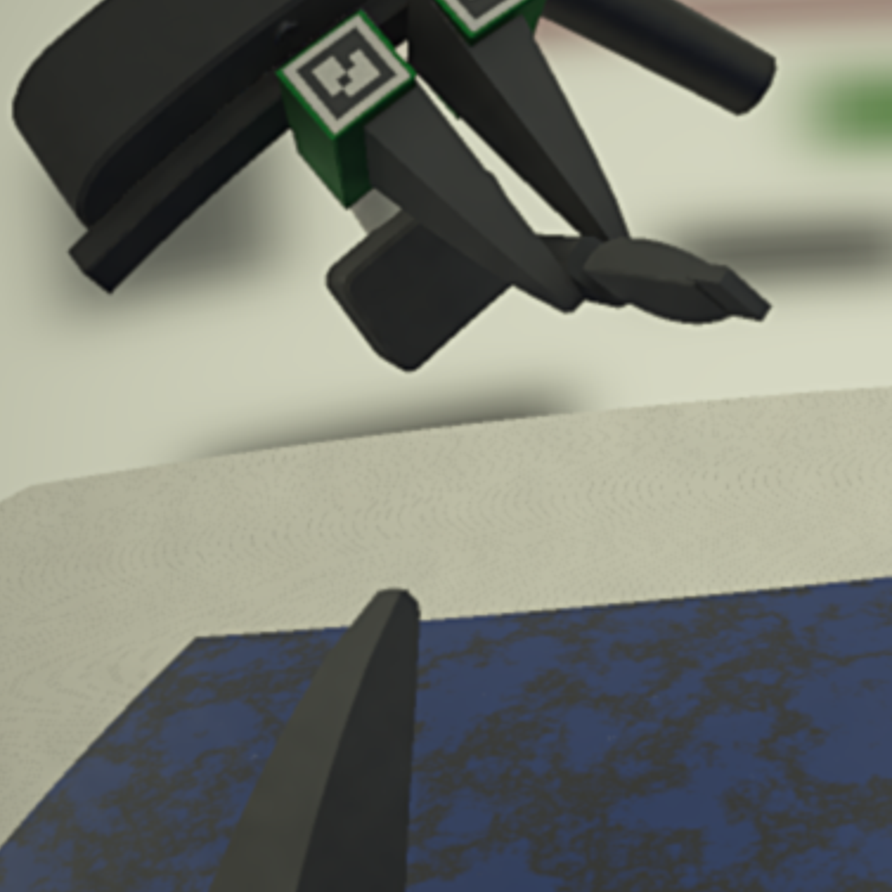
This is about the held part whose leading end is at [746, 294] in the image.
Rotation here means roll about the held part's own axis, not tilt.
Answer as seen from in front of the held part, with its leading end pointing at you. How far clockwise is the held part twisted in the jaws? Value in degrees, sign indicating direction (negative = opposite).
-16.8
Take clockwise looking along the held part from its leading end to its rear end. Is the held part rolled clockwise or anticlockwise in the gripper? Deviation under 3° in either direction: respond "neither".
anticlockwise
